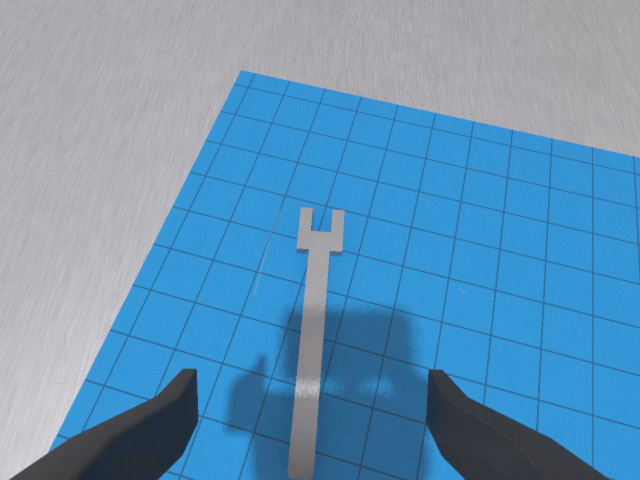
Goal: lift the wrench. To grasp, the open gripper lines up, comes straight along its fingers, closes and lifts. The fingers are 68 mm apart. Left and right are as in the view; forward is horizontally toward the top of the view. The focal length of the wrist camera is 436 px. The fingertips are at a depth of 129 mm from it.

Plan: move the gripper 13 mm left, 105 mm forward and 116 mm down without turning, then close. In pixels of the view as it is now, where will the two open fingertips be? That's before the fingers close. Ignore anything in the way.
(241, 245) and (347, 246)

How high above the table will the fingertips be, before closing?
8 mm

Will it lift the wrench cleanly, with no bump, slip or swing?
Yes.

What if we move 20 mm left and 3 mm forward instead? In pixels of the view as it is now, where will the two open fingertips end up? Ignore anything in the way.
(132, 385) and (360, 386)

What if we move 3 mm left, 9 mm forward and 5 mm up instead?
(188, 363) and (418, 363)

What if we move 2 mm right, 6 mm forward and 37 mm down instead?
(226, 391) and (406, 392)
